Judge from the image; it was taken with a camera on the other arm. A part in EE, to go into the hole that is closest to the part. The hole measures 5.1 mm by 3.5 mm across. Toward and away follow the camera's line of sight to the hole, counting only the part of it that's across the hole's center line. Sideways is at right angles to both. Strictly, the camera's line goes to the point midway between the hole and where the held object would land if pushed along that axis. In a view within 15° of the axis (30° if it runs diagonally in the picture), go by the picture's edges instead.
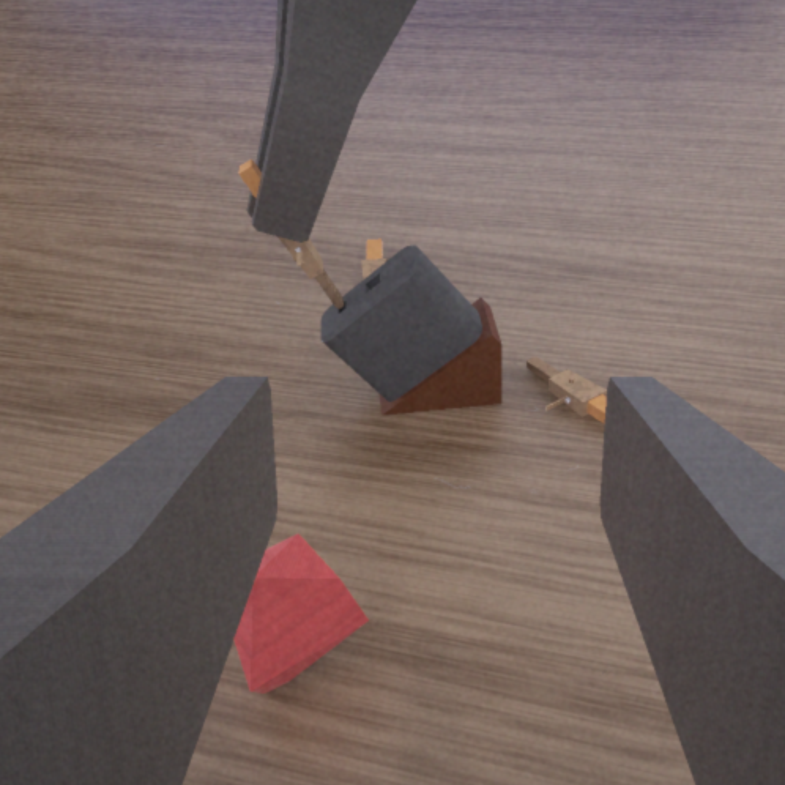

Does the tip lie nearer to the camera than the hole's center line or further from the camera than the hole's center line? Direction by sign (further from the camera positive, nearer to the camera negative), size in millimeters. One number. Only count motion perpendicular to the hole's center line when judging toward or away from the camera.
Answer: 1.1
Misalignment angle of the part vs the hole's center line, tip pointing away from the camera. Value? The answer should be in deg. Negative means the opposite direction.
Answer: 4.3
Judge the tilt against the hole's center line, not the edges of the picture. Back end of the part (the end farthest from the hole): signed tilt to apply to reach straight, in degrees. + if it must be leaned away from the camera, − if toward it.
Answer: 4.3°
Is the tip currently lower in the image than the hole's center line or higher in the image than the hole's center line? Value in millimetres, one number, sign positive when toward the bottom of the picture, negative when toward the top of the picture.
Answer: -0.4
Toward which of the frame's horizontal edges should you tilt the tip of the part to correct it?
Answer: Toward the top edge
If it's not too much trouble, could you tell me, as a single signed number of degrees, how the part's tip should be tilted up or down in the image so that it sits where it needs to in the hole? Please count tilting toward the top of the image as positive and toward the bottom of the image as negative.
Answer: +10.8°
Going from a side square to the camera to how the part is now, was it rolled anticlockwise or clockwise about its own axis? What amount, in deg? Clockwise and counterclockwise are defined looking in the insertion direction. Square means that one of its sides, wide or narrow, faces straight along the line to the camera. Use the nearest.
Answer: Hard to tell from this view: probably between 25.0 deg clockwise and 27.0 deg anticlockwise. A closer look or another angle would help.
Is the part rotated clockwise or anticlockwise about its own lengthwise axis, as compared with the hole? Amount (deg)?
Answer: Unclear from this view: somewhere between 24.0 deg clockwise and 28.0 deg anticlockwise. A closer look or another angle would help.
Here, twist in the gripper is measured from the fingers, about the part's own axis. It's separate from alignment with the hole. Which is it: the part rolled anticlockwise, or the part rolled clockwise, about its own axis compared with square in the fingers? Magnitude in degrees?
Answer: Hard to tell from this view: somewhere between 32.0 deg clockwise and 21.0 deg anticlockwise. I'd look again from closer, or from another side.
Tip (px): (341, 305)
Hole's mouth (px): (342, 307)
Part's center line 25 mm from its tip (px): (299, 244)
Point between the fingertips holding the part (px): (275, 229)
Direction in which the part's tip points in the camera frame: [0.46, 0.69, 0.57]
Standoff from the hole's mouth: 0.4 mm
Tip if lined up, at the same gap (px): (341, 306)
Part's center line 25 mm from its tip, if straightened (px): (286, 253)
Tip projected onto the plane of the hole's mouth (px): (341, 305)
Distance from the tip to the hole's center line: 1.1 mm
